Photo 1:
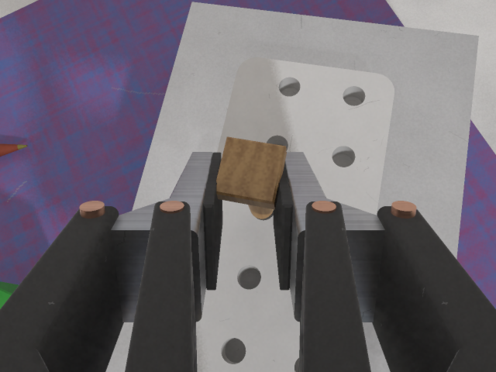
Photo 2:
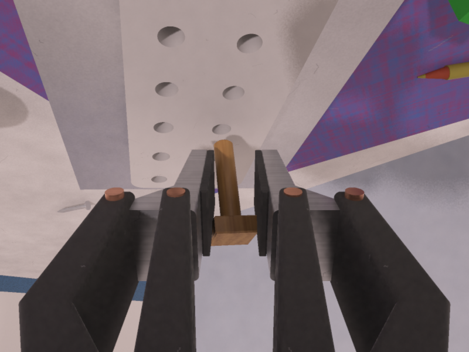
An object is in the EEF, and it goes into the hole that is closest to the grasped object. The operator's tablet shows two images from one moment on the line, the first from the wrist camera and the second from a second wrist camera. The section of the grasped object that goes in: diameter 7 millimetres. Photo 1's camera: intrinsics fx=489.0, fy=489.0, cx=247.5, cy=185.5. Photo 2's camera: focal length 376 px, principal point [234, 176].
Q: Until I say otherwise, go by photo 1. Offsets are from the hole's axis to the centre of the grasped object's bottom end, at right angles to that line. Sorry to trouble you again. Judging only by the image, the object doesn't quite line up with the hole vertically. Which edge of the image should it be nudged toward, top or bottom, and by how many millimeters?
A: Top, 1.5 mm
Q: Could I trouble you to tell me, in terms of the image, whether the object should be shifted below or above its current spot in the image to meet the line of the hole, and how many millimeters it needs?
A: Above, 1.5 mm
